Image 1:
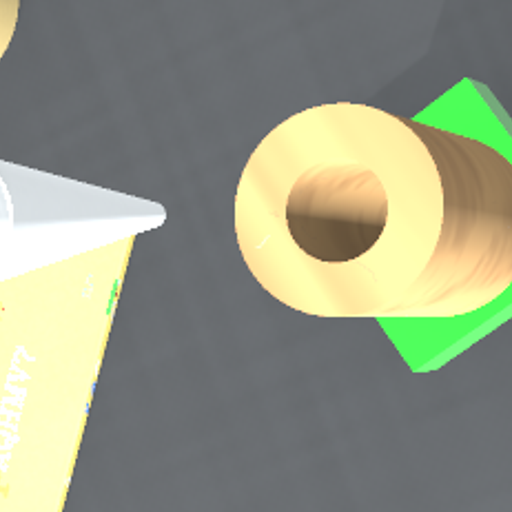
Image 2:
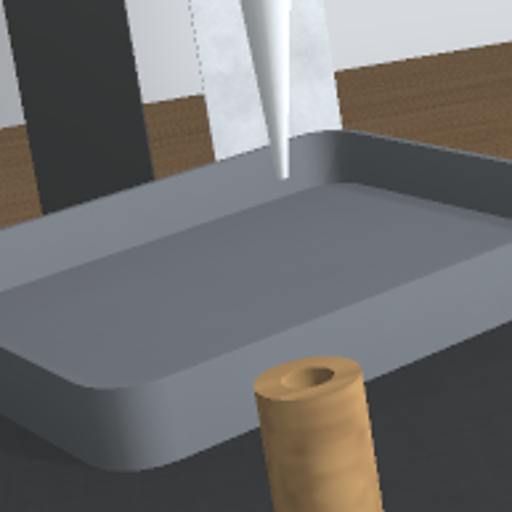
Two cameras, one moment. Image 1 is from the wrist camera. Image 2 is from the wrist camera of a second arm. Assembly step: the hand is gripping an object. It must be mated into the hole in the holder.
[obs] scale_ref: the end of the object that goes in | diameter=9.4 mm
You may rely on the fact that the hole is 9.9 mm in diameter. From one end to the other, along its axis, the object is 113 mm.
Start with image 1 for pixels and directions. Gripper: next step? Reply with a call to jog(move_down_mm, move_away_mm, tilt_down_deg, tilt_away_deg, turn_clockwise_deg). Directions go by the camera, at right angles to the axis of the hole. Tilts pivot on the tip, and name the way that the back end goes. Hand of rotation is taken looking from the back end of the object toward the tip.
jog(-2.4, -2.2, -3, 1, 0)
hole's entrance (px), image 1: (336, 210)
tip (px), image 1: (154, 214)
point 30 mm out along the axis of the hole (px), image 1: (226, 194)
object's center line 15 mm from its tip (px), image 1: (77, 217)
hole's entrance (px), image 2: (307, 377)
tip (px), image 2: (282, 177)
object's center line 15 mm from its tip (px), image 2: (274, 96)
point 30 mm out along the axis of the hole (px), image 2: (283, 223)
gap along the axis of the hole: 39.4 mm
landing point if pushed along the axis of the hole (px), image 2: (314, 382)
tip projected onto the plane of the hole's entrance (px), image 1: (310, 232)
